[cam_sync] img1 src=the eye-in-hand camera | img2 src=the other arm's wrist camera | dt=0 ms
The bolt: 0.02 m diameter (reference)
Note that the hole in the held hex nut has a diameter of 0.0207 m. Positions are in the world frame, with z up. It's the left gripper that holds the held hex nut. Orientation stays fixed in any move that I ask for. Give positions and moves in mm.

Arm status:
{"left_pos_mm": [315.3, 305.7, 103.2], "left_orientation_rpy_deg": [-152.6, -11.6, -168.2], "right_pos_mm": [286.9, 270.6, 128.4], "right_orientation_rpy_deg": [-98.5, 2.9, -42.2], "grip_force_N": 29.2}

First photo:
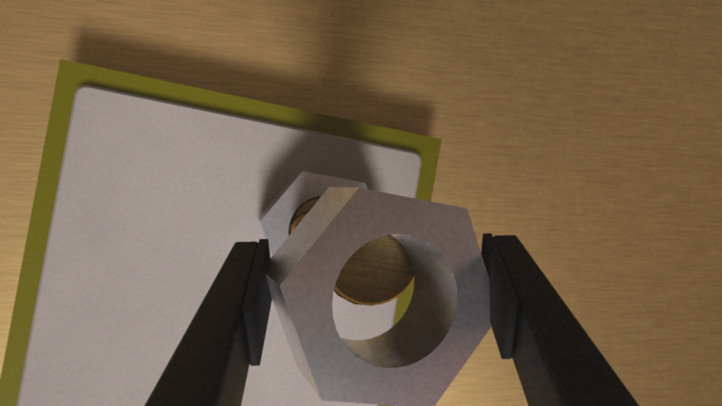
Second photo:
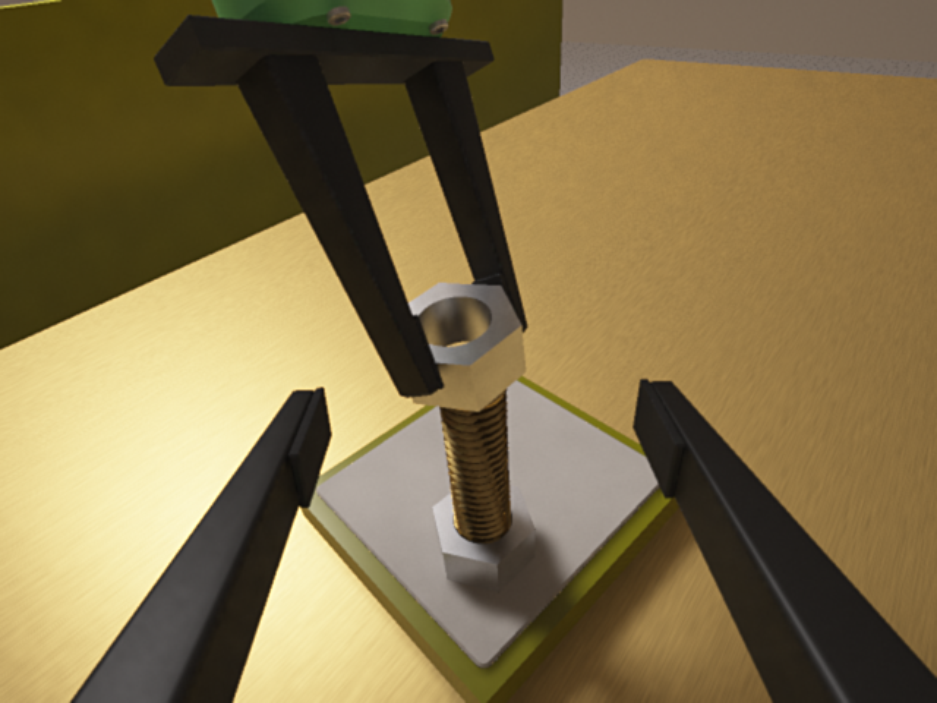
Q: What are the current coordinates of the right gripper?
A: [286.9, 270.6, 128.4]
